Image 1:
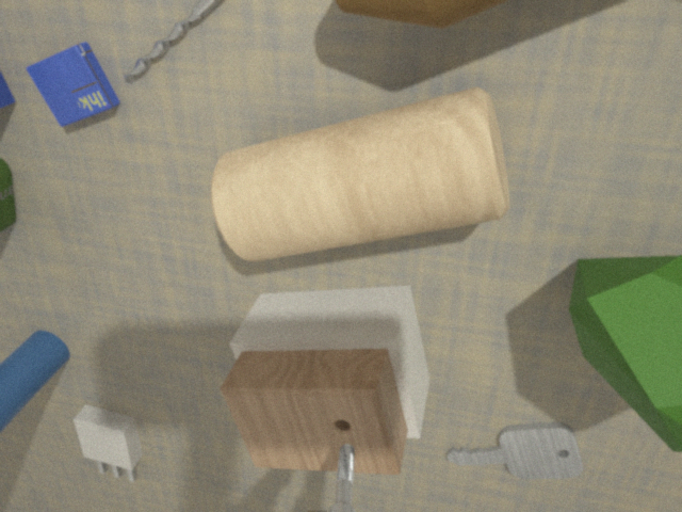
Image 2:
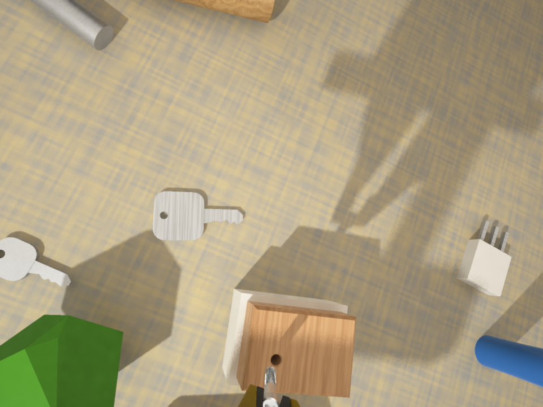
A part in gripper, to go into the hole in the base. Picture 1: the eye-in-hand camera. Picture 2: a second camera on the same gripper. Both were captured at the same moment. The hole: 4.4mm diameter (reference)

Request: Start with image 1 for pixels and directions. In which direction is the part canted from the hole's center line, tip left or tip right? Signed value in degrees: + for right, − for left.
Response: -7
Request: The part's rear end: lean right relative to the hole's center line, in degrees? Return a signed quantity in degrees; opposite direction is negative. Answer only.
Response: 7
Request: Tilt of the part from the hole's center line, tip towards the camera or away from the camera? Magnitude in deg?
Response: Away, 14°
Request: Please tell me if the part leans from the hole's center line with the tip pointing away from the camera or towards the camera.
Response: Away
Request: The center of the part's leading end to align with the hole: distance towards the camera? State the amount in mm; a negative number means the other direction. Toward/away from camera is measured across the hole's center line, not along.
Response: -3.6
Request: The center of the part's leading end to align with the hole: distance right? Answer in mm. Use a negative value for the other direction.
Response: -3.0
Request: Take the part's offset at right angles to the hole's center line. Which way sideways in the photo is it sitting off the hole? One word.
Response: right
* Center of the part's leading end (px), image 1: (347, 449)
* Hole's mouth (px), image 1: (342, 426)
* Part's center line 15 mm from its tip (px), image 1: (343, 492)
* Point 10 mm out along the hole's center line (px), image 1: (333, 456)
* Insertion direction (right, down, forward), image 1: [0.24, -0.52, 0.82]
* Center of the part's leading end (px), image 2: (270, 371)
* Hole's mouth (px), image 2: (276, 360)
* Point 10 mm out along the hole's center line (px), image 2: (282, 367)
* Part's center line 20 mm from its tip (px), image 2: (269, 399)
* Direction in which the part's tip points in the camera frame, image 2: [0.01, 0.02, 1.00]
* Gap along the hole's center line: 9.4 mm
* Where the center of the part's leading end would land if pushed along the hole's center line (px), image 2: (265, 364)
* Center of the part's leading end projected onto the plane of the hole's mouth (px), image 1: (355, 422)
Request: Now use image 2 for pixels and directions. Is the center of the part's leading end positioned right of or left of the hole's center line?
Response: Left
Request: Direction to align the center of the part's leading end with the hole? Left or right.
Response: Right
